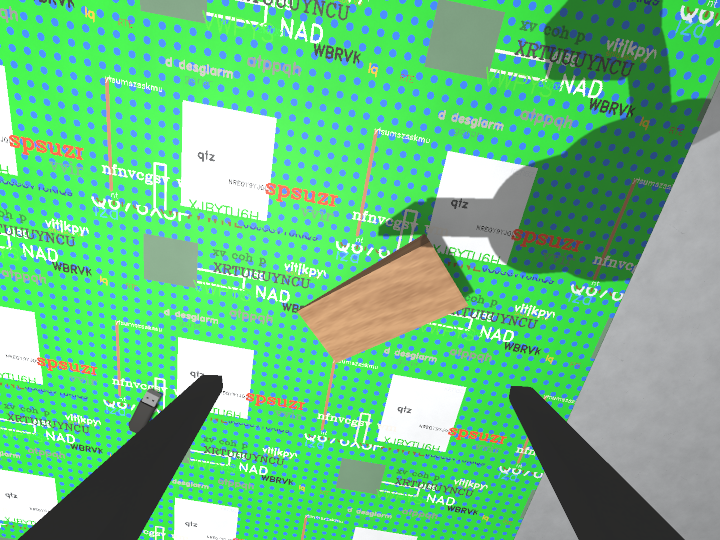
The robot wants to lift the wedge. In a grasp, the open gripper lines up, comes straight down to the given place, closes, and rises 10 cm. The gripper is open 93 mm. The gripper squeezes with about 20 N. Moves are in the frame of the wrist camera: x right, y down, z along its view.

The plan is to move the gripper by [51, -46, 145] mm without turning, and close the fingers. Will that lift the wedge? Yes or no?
No

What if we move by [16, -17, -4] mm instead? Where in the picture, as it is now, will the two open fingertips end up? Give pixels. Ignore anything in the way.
[267, 330] and [565, 339]

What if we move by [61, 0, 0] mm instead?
[408, 381] and [699, 391]

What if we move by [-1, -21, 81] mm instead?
[276, 298] and [445, 303]

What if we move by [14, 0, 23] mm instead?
[280, 362] and [520, 371]

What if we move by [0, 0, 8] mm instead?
[231, 374] and [499, 383]

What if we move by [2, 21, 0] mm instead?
[227, 445] and [515, 457]

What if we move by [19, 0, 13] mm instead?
[289, 370] and [549, 379]

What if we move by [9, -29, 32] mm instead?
[272, 286] and [498, 293]
